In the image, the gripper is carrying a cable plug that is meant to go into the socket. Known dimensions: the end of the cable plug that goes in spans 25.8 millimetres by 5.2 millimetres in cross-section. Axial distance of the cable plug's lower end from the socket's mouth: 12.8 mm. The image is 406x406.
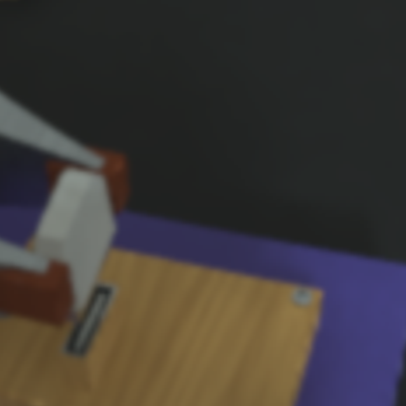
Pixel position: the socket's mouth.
x=89, y=318
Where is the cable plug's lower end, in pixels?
x=87, y=284
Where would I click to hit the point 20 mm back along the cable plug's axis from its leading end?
x=75, y=242
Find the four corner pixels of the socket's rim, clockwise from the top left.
x=96, y=284, x=114, y=288, x=82, y=355, x=64, y=351
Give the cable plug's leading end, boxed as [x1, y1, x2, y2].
[62, 245, 110, 324]
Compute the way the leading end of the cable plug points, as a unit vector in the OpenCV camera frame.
[0.04, 0.66, 0.75]
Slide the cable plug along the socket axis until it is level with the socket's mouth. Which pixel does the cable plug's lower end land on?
x=91, y=314
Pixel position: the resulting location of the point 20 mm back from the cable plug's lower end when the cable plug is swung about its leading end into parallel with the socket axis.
x=79, y=233
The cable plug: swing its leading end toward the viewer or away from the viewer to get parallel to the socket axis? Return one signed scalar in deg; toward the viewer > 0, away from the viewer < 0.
8
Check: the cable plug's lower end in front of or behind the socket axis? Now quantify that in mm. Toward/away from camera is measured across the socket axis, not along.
1.8 mm behind
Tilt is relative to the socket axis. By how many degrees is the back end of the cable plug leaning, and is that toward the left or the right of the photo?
4°, toward the left.
